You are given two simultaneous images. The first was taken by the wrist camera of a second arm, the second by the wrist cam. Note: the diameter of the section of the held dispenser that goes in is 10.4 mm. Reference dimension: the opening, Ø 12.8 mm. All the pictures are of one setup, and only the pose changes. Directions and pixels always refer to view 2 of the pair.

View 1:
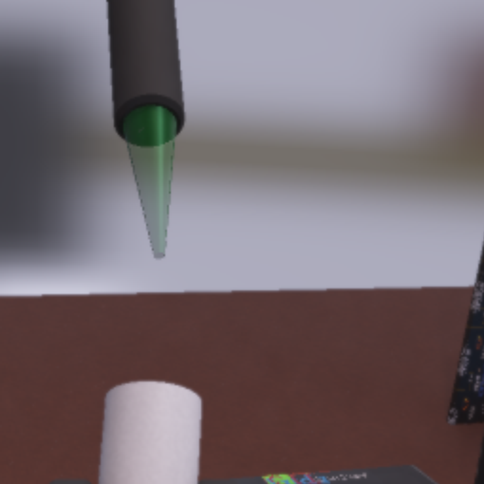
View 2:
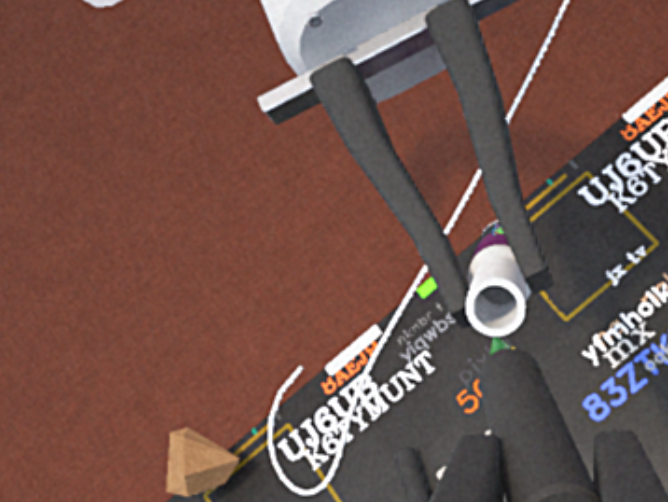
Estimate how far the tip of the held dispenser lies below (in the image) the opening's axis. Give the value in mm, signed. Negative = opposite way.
1.3

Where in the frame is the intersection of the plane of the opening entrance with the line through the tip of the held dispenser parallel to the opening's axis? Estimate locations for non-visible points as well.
[500, 311]

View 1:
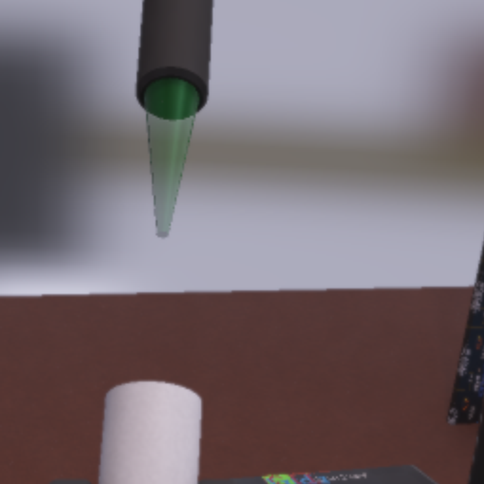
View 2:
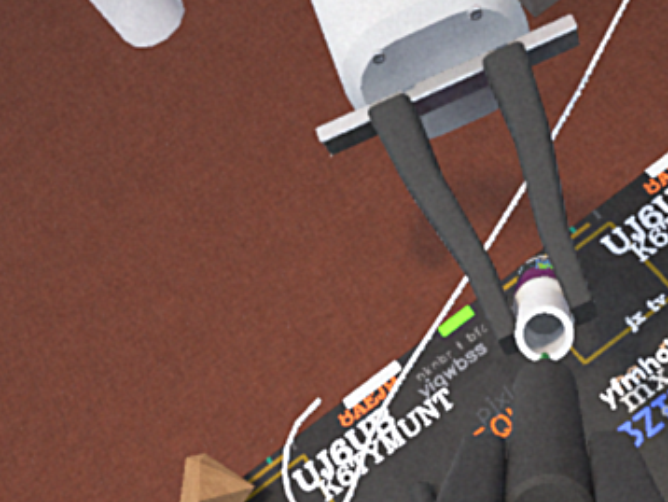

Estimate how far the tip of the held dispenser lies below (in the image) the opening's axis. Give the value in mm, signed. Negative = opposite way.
-1.1

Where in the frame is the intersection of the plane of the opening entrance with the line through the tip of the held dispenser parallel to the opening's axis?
[544, 330]

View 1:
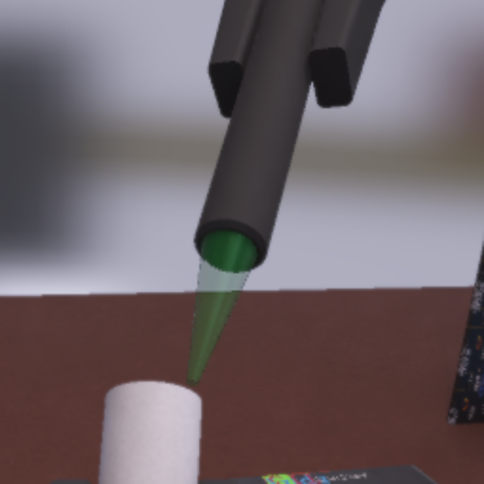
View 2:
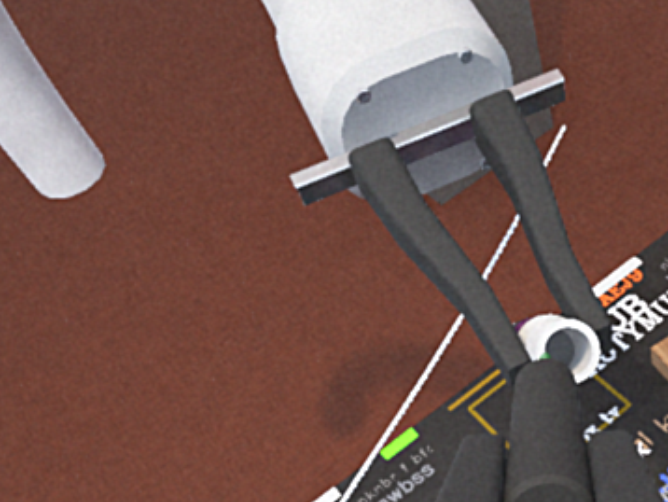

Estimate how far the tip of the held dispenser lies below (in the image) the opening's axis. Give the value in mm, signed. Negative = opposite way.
1.0

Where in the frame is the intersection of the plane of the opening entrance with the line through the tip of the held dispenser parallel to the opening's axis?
[543, 355]

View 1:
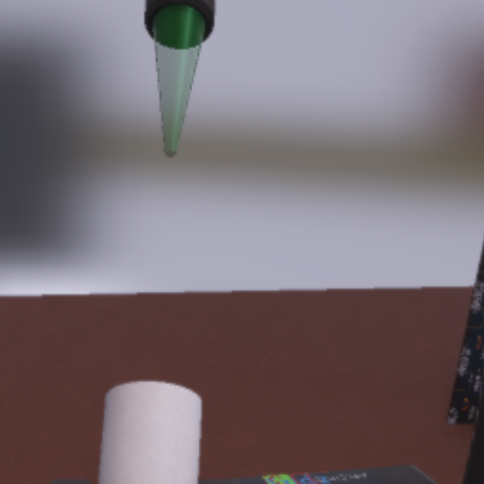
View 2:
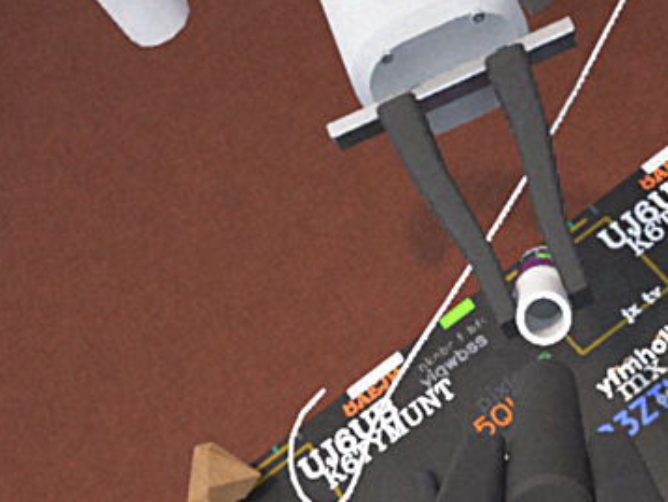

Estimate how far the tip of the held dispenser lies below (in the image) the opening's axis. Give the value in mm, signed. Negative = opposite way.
0.0

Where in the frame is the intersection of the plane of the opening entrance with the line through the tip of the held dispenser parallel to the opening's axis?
[543, 317]

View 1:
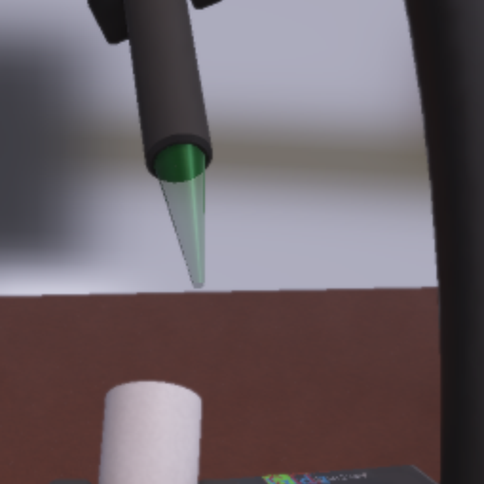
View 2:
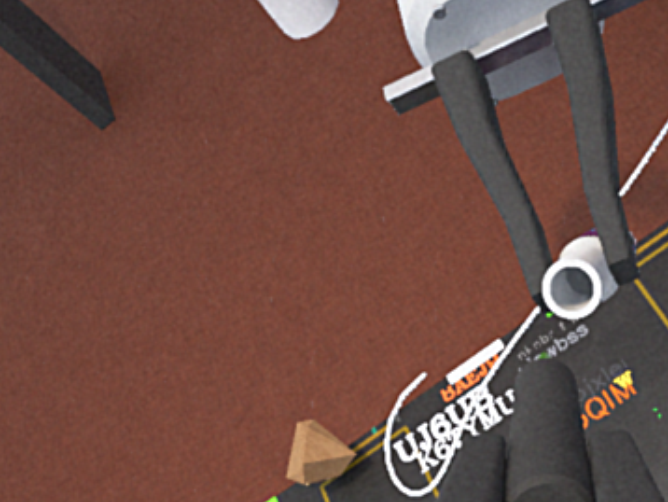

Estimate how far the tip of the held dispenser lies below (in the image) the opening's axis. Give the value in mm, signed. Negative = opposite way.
12.5

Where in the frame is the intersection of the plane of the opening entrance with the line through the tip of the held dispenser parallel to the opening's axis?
[563, 333]

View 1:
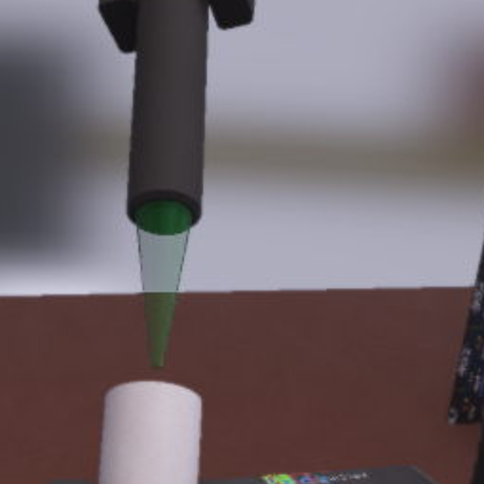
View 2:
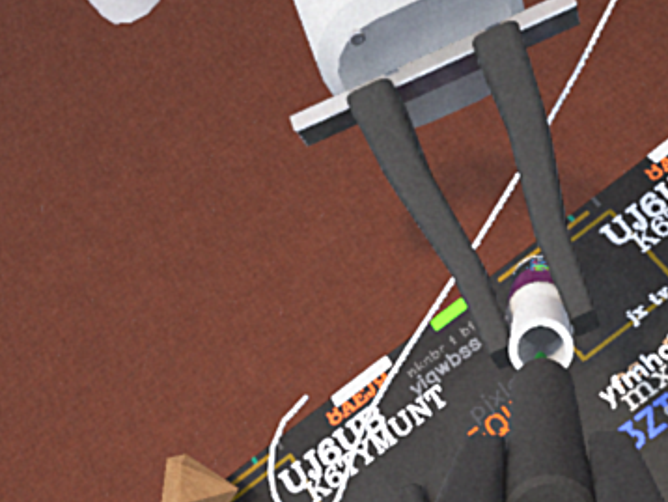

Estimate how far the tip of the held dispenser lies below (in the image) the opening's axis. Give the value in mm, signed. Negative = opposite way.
0.0

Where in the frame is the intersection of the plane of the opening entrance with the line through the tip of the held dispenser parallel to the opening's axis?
[540, 349]
